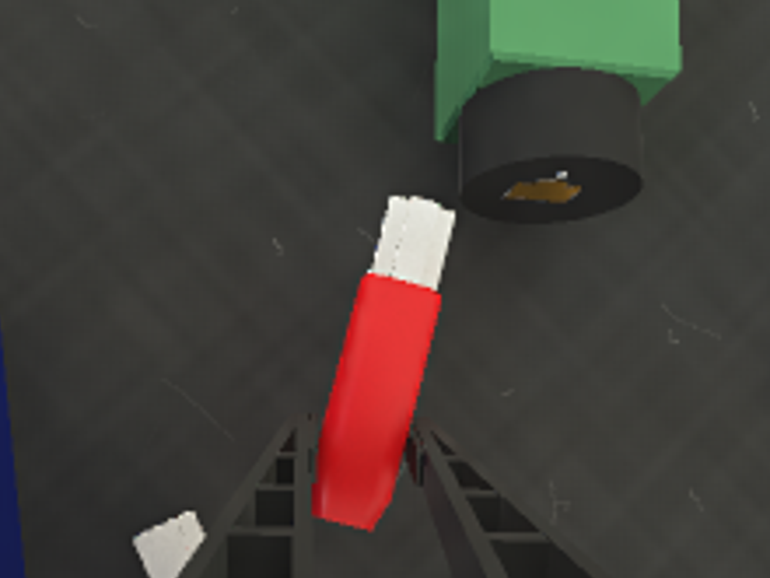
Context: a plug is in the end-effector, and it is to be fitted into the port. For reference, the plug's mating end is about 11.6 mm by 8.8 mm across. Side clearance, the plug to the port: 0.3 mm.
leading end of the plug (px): [420, 209]
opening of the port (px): [542, 192]
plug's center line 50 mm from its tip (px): [350, 482]
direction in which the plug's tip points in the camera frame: [0.25, -0.96, 0.10]
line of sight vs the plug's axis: 71°
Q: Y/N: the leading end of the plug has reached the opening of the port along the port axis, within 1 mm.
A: no
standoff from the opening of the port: 6.5 mm
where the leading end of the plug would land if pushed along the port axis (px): [421, 174]
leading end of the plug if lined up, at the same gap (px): [543, 225]
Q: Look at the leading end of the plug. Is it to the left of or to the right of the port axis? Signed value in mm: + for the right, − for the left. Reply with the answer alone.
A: -22.0
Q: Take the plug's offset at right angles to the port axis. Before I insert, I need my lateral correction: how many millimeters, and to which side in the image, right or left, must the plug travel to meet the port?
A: 22.0 mm, right
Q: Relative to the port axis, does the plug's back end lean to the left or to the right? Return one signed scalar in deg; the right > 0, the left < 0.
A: -13
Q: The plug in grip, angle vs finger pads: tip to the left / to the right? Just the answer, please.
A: right
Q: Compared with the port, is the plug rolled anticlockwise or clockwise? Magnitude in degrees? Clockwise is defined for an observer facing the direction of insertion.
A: anticlockwise, 5°
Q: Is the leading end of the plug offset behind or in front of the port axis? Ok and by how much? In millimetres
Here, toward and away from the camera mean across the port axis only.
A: in front, 11.1 mm
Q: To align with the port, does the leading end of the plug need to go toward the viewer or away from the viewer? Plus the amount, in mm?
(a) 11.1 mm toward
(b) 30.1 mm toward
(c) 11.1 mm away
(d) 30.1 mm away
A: c
